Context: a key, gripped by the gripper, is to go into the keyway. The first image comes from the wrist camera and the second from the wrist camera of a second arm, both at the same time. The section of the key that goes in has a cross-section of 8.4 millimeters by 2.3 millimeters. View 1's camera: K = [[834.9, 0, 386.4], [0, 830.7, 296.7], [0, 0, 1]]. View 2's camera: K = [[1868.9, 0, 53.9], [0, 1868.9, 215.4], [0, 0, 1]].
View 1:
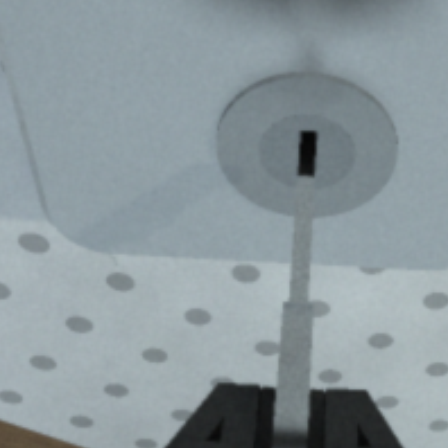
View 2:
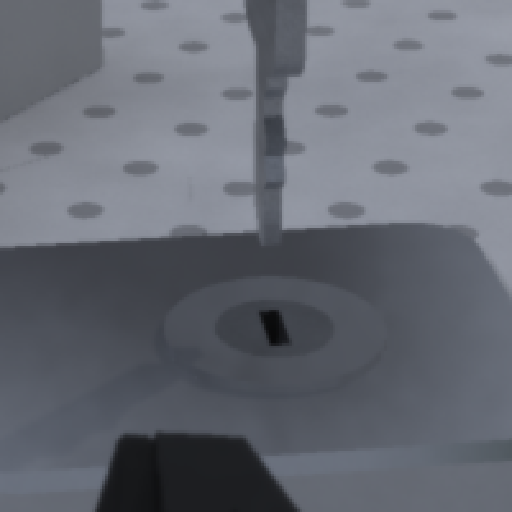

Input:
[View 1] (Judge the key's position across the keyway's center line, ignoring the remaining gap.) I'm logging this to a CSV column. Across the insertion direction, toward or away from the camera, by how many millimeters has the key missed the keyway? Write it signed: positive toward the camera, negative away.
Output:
3.6
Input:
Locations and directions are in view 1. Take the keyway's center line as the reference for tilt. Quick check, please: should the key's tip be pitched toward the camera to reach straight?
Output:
No
